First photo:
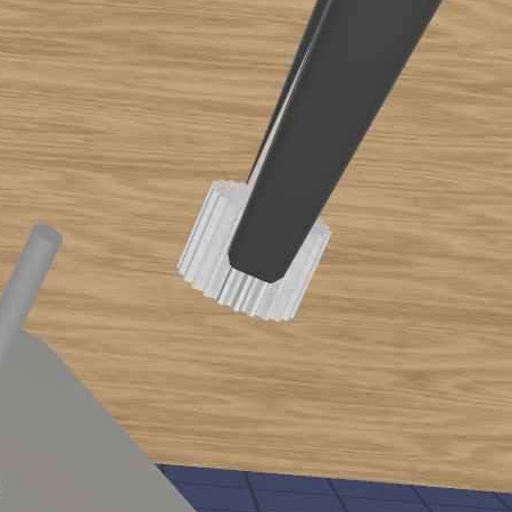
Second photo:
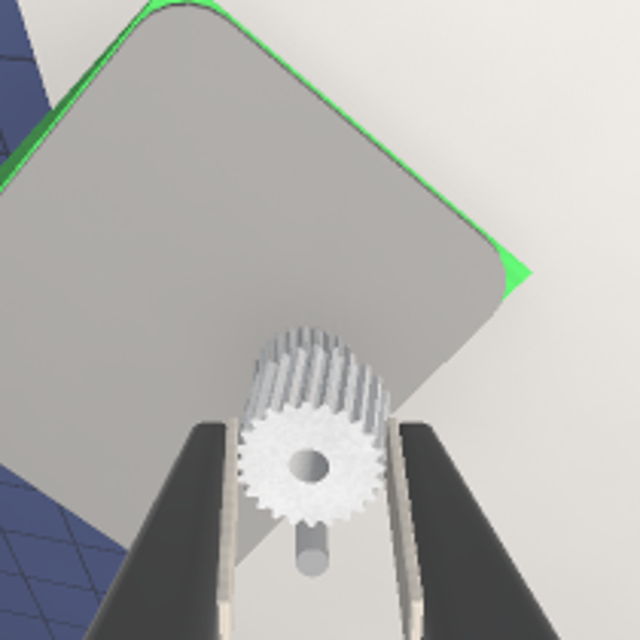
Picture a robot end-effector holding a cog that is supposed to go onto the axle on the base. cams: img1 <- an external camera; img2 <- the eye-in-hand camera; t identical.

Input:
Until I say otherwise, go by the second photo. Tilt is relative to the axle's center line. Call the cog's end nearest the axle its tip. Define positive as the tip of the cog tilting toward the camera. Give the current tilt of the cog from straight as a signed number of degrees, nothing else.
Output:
3

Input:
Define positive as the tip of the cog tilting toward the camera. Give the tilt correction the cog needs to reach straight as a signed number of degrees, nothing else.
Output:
-3

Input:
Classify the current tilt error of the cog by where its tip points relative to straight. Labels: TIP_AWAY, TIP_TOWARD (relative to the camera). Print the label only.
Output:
TIP_TOWARD

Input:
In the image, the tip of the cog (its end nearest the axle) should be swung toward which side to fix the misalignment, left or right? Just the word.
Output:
left

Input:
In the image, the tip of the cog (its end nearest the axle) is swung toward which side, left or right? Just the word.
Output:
right

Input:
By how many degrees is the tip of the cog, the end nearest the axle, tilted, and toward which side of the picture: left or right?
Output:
7° to the right

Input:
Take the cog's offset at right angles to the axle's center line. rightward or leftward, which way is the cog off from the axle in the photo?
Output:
rightward

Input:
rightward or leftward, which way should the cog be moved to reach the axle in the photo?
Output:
leftward

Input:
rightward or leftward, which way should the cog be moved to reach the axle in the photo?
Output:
leftward

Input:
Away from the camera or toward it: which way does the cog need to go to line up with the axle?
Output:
away

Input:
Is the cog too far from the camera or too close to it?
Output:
Too close to the camera, by 30.3 mm.
